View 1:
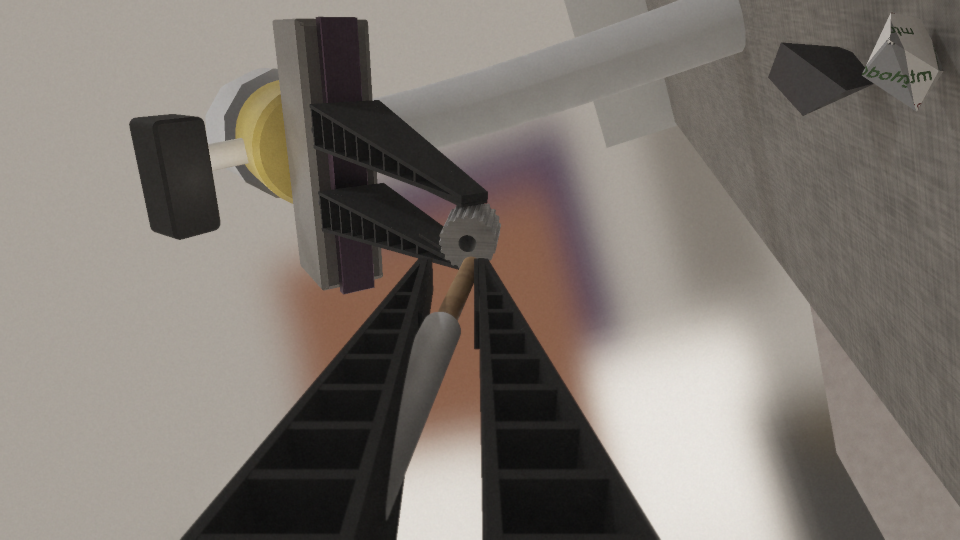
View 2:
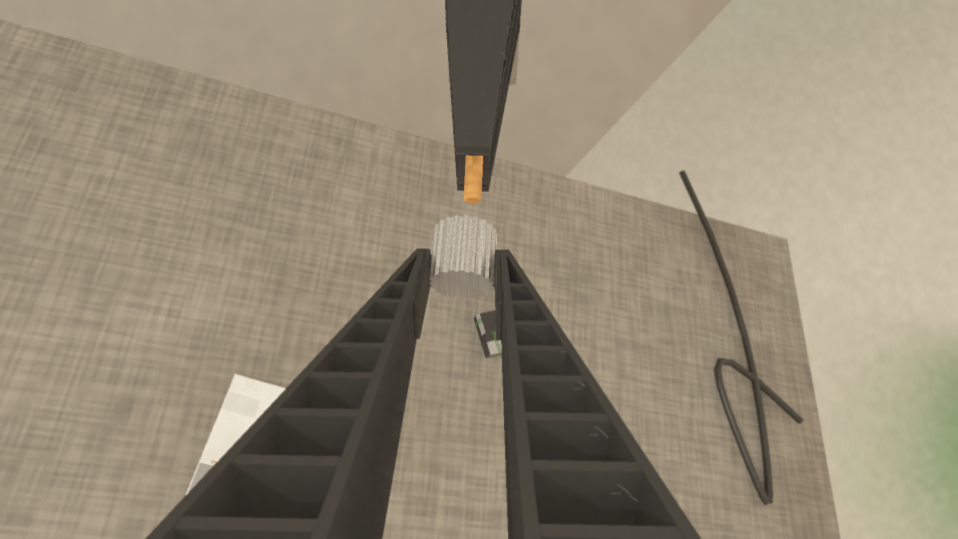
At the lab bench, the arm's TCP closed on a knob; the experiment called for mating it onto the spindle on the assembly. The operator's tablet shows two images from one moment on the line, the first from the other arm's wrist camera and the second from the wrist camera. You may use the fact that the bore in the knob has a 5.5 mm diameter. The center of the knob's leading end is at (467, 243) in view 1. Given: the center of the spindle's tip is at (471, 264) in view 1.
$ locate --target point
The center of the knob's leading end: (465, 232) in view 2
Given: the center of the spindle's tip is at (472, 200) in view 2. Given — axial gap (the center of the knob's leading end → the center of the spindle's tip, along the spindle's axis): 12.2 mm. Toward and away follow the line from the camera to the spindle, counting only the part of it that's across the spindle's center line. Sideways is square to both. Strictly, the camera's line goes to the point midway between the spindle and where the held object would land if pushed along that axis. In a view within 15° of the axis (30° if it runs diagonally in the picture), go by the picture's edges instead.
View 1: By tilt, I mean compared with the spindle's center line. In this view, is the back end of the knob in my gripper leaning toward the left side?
Yes

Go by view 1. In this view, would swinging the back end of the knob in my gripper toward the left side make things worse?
Yes

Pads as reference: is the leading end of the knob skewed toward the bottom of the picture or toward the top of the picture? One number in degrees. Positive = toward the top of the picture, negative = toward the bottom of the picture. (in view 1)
-3
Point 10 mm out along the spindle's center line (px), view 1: (477, 251)
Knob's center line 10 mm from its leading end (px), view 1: (471, 231)
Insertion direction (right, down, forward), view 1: [-0.18, 0.38, -0.91]
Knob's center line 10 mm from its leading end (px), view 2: (463, 264)
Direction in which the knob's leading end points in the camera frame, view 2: [0.06, -0.88, 0.46]
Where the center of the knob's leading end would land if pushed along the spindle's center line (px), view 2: (467, 194)
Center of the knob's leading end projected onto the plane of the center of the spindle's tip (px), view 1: (459, 258)
